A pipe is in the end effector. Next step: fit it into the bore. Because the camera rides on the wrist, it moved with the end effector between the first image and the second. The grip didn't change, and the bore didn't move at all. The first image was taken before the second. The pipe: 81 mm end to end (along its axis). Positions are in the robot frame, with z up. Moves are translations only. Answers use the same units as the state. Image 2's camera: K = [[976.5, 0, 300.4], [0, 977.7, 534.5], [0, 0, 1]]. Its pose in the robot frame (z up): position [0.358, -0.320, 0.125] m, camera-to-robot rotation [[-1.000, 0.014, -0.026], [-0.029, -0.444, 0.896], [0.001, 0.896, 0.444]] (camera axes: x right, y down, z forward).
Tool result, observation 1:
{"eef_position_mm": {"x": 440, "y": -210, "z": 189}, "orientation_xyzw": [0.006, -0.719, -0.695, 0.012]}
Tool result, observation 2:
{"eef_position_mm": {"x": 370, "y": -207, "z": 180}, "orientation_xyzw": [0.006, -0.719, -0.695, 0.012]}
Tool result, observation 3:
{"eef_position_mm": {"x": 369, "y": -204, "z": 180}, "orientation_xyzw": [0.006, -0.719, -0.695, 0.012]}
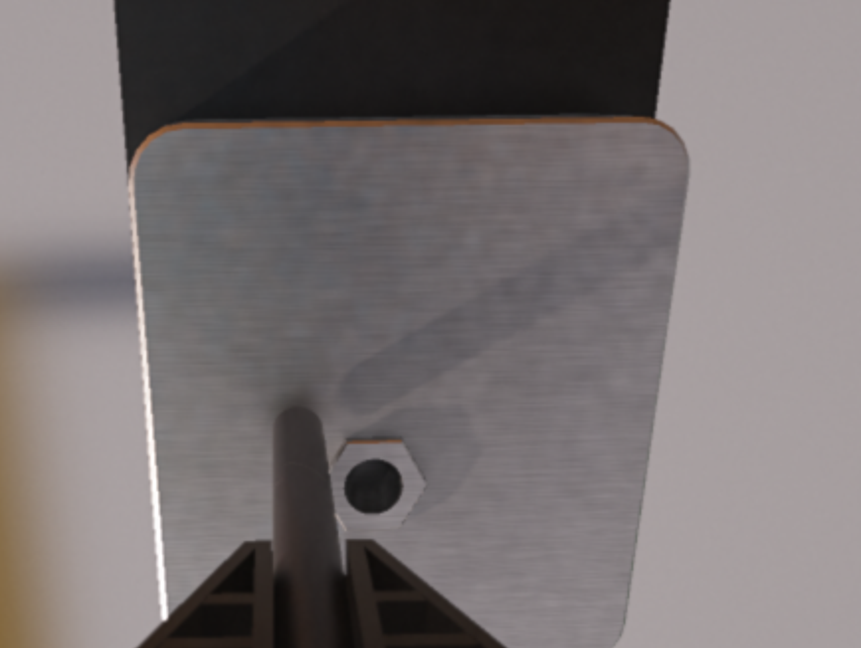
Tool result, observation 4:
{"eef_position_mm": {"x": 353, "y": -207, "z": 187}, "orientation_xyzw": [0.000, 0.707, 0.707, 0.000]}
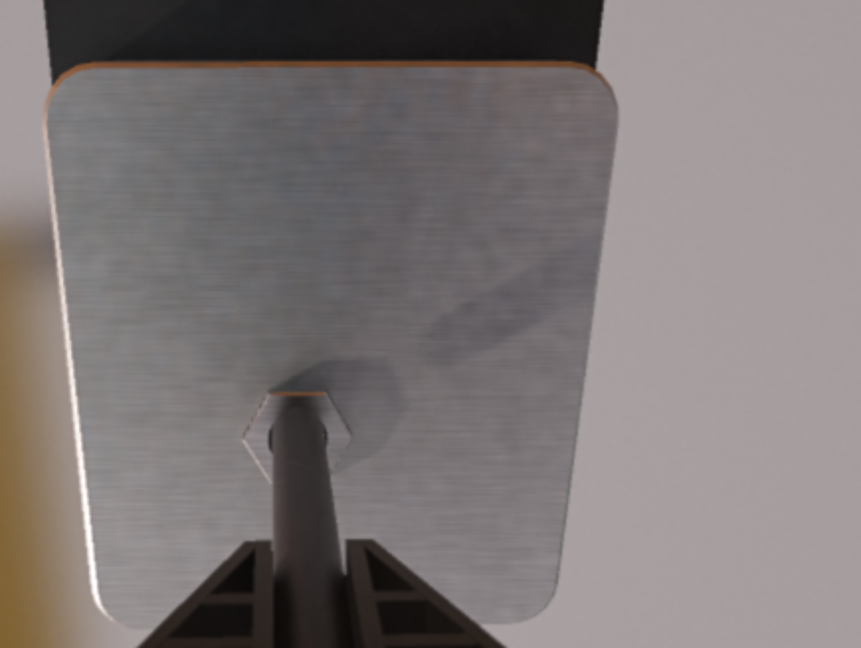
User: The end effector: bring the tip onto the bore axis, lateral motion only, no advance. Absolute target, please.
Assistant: {"x": 353, "y": -207, "z": 190}

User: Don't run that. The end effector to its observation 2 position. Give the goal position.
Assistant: {"x": 370, "y": -207, "z": 180}

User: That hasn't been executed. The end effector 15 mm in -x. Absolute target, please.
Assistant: {"x": 338, "y": -207, "z": 187}
